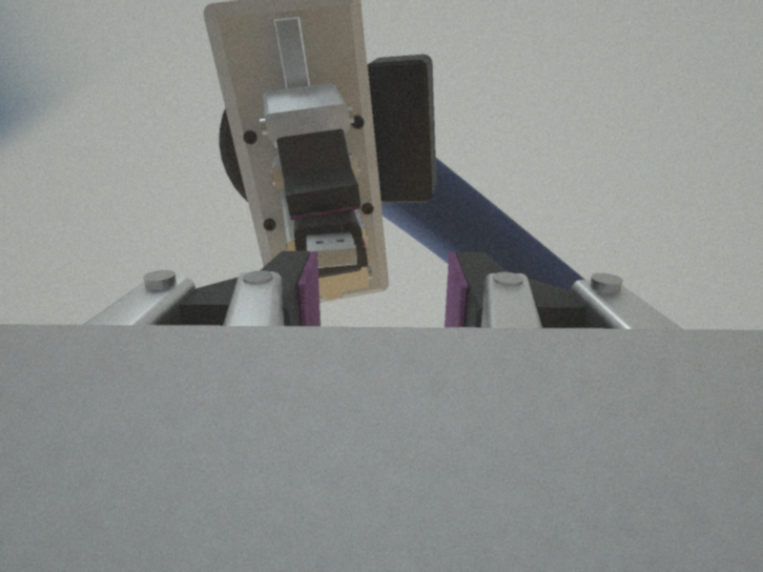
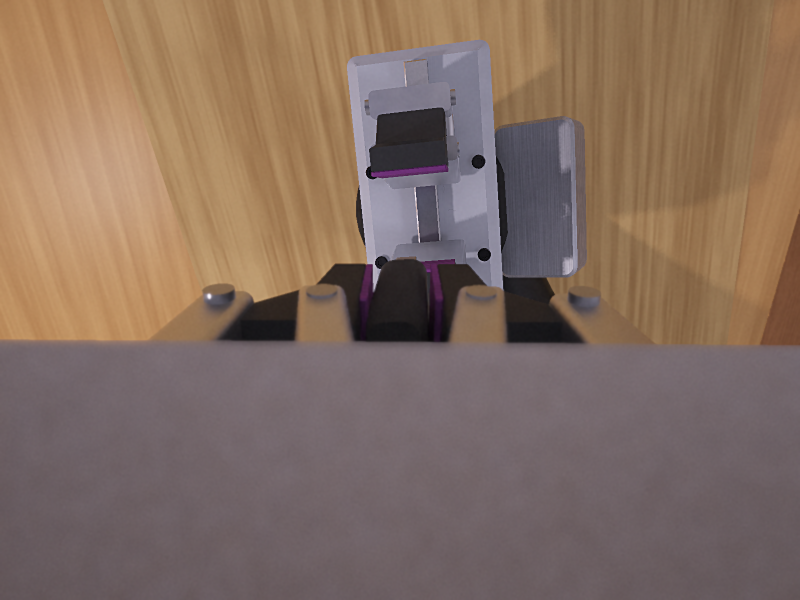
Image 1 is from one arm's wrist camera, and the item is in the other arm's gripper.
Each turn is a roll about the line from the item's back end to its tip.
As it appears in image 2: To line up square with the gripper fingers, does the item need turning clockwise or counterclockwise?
clockwise

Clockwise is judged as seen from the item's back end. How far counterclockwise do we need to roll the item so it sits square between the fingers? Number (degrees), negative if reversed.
-5

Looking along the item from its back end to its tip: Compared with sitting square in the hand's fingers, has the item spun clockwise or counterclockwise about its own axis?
counterclockwise
